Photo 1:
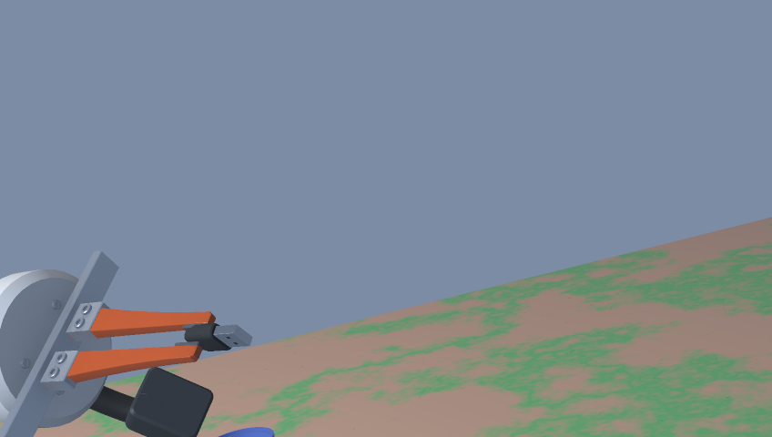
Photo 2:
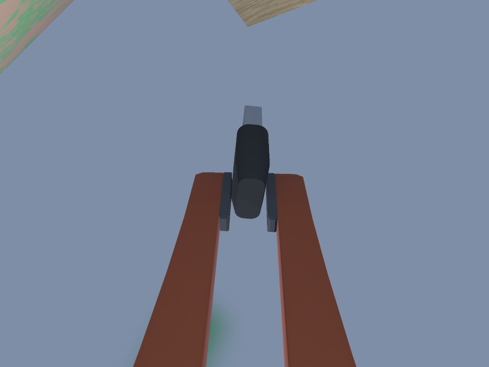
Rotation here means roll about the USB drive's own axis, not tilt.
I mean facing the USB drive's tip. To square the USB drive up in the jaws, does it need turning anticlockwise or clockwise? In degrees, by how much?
Clockwise, 6°
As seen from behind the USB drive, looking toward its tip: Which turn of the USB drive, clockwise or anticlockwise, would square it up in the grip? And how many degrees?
Anticlockwise, 6°
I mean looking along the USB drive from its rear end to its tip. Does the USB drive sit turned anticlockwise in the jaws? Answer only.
No
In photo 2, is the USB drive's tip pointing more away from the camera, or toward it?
Away
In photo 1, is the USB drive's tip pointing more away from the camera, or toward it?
Toward
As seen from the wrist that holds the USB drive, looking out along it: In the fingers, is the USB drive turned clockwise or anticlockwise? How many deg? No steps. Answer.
Clockwise, 6°
